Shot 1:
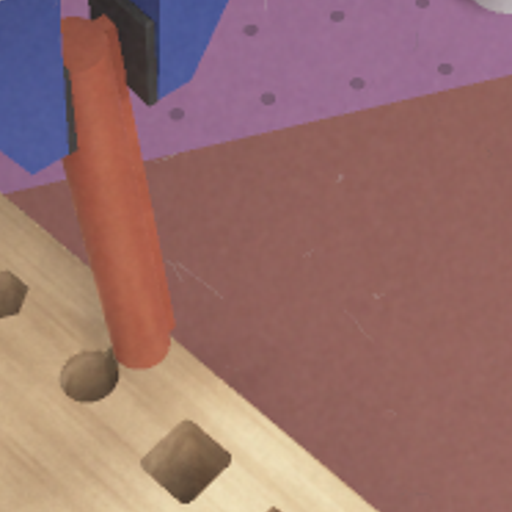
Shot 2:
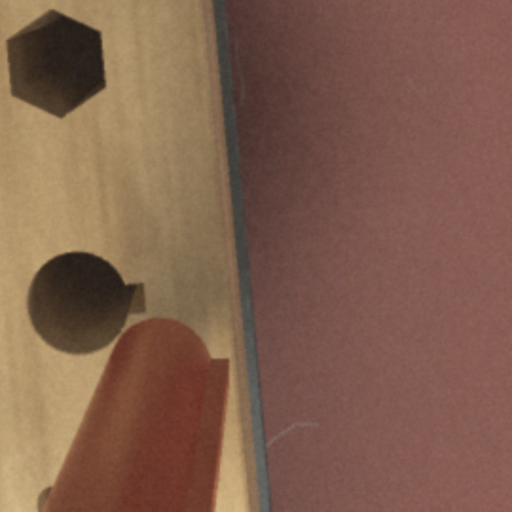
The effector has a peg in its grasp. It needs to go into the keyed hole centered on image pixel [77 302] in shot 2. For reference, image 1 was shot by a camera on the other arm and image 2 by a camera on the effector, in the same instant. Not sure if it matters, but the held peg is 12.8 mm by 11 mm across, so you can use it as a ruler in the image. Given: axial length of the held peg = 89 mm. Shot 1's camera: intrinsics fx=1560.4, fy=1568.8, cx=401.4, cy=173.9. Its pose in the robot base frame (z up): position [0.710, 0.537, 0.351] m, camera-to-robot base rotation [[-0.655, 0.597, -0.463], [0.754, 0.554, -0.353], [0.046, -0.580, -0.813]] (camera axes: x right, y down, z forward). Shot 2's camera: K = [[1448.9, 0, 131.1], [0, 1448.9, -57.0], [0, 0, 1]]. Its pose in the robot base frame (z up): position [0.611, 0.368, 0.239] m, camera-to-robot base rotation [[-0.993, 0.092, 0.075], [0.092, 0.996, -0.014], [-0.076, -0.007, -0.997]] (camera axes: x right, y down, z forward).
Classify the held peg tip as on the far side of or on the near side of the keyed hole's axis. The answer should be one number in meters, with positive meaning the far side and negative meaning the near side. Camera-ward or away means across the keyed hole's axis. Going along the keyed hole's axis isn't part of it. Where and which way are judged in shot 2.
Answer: 0.0019
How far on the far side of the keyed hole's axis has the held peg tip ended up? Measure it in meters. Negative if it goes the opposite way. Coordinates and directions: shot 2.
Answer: 0.0019
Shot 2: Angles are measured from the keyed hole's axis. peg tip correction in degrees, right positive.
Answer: -1.5
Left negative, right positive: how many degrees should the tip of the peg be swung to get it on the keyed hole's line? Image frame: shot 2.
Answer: -1.5°
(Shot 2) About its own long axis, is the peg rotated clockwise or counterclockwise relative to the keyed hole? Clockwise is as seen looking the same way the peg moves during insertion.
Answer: Clockwise
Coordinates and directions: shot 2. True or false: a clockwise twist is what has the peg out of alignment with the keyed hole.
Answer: True
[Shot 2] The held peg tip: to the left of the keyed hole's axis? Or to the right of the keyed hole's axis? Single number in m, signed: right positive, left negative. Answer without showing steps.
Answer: 0.0108
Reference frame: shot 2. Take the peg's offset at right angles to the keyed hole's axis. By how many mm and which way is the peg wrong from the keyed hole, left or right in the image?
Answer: 10.8 mm right
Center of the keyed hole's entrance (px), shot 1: (89, 375)
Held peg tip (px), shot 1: (141, 344)
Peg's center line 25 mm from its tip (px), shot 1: (125, 275)
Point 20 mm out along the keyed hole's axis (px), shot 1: (76, 323)
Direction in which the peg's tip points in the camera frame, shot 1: [-0.02, 0.58, 0.82]
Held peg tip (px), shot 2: (160, 369)
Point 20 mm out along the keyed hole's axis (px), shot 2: (54, 351)
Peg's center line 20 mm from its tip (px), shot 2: (143, 428)
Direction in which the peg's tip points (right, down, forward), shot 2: [0.10, 0.02, 0.99]
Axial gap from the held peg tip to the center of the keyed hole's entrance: 0.0075 m
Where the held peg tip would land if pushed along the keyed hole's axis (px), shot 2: (164, 350)
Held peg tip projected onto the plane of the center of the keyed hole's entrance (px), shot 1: (144, 363)
